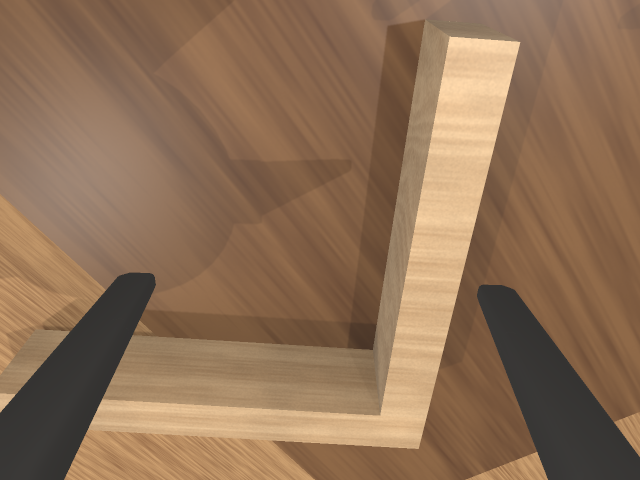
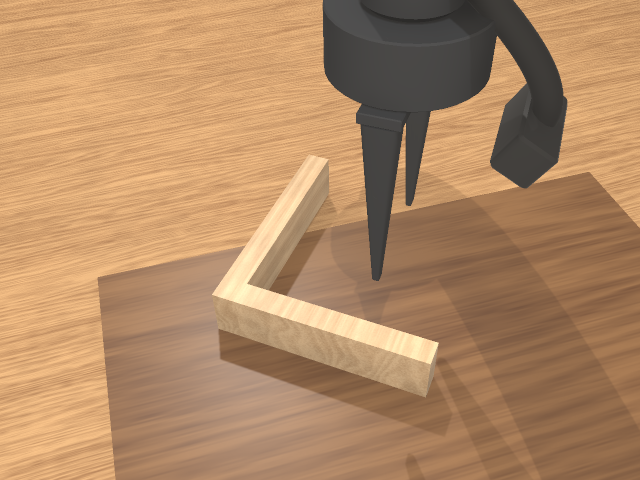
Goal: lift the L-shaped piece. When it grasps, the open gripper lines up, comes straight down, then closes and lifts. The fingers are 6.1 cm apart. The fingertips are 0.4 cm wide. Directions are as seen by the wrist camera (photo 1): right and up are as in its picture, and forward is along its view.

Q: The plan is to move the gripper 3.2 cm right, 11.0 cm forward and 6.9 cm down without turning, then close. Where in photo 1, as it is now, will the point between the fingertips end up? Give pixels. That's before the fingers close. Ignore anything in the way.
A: [396, 430]

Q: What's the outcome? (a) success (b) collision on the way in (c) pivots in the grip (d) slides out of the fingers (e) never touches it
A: e
